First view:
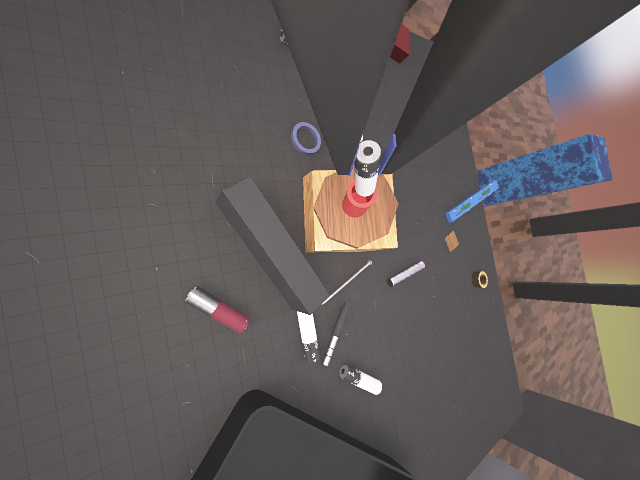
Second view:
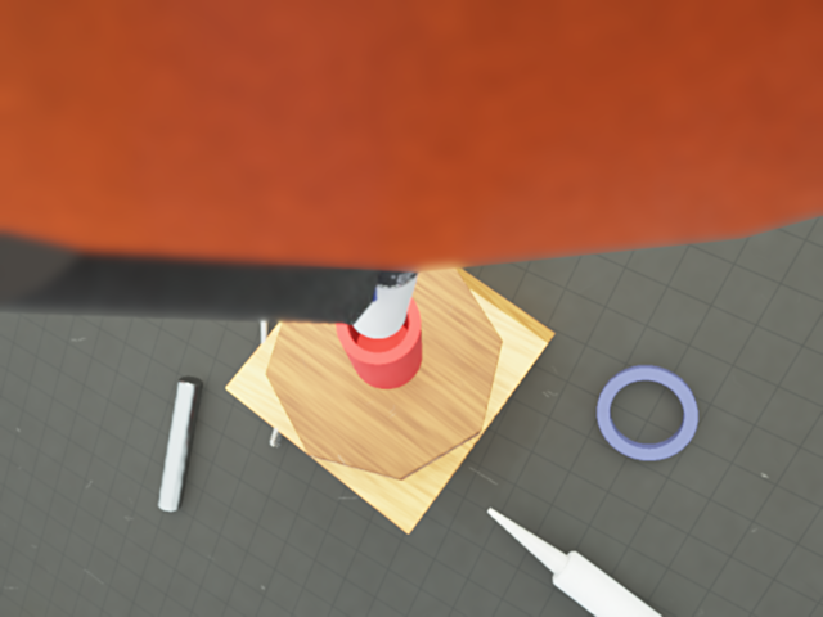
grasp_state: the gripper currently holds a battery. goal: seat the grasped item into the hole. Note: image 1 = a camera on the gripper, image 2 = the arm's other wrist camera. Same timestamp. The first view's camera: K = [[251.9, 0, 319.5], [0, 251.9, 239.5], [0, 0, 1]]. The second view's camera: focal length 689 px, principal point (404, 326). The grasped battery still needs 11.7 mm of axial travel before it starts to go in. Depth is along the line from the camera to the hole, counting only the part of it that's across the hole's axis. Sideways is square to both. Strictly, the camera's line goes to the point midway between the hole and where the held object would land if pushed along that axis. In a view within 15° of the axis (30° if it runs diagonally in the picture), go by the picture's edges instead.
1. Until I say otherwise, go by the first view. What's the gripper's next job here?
Swing the battery's tail end 9° right, pivoting on its tip. Then slide it straight in.
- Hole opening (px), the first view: (362, 192)
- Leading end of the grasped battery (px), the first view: (365, 186)
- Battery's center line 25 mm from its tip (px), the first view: (366, 172)
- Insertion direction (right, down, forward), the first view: [-0.01, 0.10, 0.99]
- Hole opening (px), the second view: (378, 322)
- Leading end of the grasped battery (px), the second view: (377, 312)
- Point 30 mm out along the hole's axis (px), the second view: (368, 287)
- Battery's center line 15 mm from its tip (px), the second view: (381, 288)
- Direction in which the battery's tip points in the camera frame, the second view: [-0.10, 0.34, 0.94]
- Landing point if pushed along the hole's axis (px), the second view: (380, 324)
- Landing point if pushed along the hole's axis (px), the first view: (362, 191)
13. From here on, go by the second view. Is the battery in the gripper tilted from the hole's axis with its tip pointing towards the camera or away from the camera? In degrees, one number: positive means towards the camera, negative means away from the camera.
2
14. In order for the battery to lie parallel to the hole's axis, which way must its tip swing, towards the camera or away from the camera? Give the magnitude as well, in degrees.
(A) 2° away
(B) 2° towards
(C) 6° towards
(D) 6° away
A
